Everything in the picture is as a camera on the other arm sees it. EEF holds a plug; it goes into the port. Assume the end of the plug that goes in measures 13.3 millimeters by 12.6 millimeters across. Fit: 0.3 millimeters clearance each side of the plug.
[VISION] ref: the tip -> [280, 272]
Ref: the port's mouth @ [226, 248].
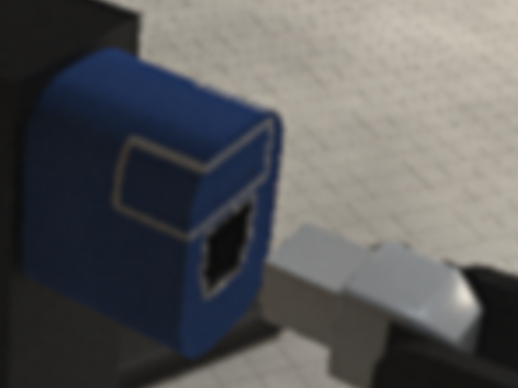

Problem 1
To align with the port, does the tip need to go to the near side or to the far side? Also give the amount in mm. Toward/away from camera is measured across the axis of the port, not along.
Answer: 0.0 mm
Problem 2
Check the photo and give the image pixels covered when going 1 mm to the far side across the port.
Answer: 2.4
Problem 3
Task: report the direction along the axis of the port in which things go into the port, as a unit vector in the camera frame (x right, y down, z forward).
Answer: [-0.85, -0.30, 0.44]
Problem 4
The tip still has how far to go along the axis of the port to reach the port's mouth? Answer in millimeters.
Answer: 10.3 mm
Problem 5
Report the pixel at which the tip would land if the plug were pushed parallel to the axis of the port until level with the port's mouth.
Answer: [226, 248]
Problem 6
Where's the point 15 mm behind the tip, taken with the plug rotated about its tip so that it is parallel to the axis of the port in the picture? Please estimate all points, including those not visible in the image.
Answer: [363, 309]
